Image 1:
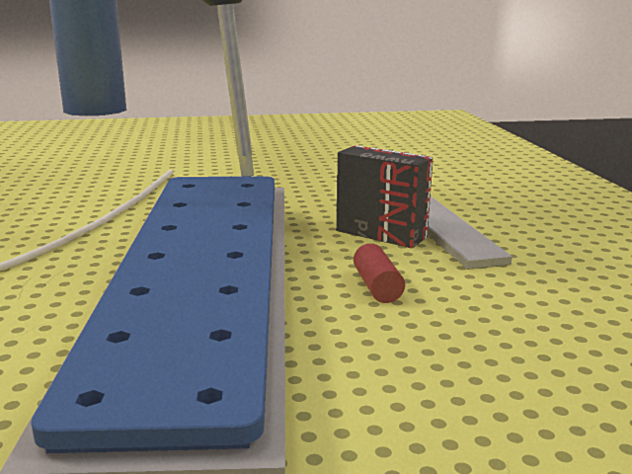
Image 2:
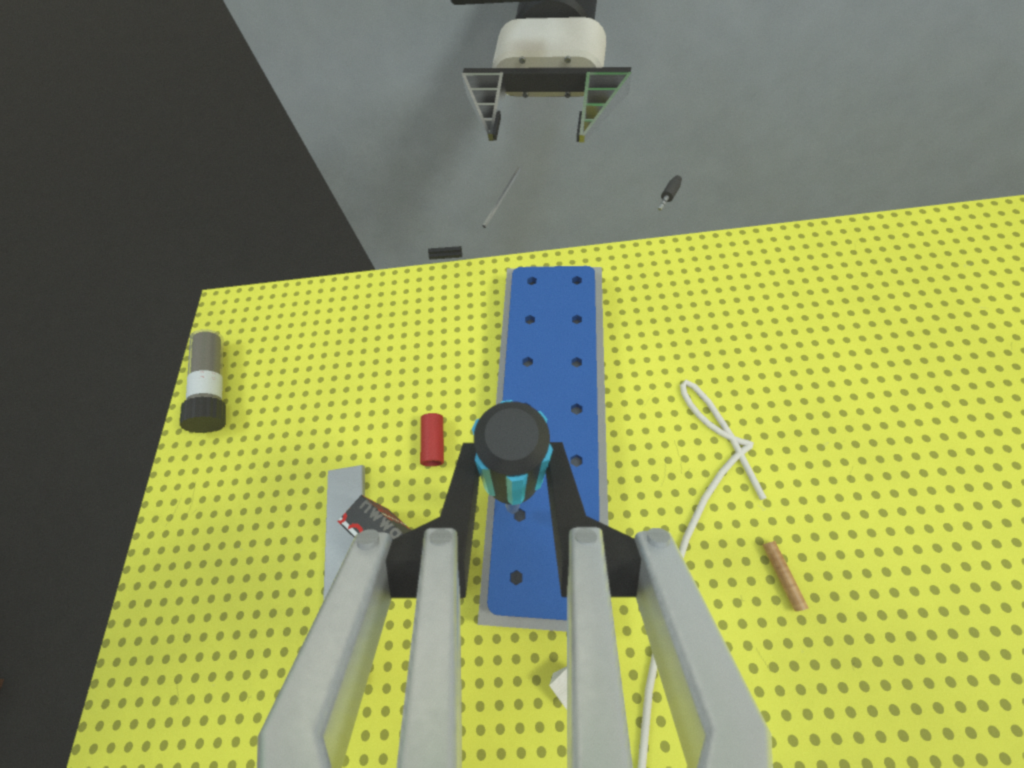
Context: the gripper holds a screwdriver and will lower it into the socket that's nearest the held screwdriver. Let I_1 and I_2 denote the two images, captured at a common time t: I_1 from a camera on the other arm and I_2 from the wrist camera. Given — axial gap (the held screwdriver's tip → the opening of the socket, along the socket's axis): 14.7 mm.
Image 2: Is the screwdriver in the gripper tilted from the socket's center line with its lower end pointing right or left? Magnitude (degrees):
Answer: Left, 6°
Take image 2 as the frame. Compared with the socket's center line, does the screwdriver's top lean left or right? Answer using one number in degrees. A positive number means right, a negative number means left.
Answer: 6
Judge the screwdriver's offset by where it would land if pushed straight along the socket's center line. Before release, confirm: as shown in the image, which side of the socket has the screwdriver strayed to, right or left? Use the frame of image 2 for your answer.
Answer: Left
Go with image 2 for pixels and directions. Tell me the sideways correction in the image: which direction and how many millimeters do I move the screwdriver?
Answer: Right, 2 mm
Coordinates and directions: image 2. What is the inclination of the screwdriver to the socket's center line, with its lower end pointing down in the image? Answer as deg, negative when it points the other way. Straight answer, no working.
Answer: -3
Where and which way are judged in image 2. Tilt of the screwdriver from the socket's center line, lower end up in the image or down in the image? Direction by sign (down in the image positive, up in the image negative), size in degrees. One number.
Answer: -3
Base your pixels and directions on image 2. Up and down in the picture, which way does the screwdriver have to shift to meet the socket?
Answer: Down
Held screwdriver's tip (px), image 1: (247, 175)
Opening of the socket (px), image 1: (243, 204)
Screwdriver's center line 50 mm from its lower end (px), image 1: (233, 65)
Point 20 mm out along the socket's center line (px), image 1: (242, 163)
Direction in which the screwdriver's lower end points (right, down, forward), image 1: [0.10, 0.94, 0.33]
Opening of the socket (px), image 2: (519, 515)
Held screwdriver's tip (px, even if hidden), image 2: (512, 507)
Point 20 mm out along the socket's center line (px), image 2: (516, 508)
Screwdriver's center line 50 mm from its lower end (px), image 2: (512, 490)
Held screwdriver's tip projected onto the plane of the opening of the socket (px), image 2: (515, 512)
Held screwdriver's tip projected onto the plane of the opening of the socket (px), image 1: (248, 205)
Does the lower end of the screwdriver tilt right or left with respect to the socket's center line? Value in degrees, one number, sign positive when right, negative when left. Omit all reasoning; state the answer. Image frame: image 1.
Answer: 6
